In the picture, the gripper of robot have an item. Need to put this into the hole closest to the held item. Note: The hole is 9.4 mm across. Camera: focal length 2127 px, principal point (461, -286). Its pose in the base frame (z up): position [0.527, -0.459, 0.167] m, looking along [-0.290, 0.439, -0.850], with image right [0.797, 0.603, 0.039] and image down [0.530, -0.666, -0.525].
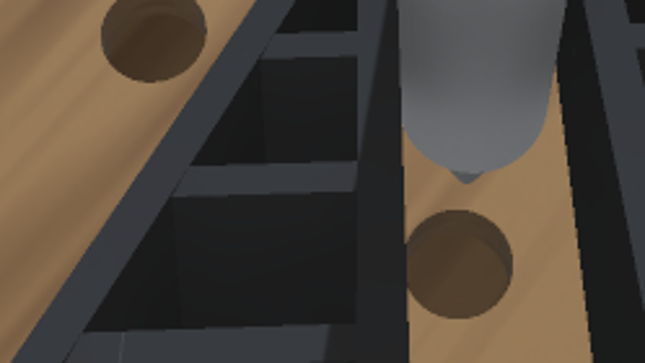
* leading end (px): (466, 172)
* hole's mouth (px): (457, 263)
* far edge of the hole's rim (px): (464, 209)
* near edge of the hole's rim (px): (450, 318)
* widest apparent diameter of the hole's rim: 111 px
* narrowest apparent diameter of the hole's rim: 109 px
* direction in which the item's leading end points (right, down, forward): [-0.02, 0.49, 0.87]
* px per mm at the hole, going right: 11.9
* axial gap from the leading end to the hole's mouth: 19.9 mm
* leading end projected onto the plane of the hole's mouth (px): (456, 253)
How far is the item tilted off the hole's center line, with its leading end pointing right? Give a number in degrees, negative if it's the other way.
1
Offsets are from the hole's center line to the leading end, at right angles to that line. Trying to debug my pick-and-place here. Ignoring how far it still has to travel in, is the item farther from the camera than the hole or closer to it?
Farther
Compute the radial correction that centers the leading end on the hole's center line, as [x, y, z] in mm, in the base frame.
[0.6, -0.7, 0.0]
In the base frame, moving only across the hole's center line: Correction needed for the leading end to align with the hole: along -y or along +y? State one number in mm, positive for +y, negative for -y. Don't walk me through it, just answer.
-0.7
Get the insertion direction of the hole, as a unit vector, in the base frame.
[0.00, 0.00, -1.00]
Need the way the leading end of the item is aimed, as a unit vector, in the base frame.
[-0.01, 0.04, -1.00]
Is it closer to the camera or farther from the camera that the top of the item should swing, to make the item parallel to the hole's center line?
farther
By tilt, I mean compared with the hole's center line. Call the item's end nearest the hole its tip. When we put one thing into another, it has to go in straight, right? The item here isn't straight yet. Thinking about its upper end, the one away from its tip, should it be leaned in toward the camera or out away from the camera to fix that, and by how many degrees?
Out away from the camera, 3 degrees.
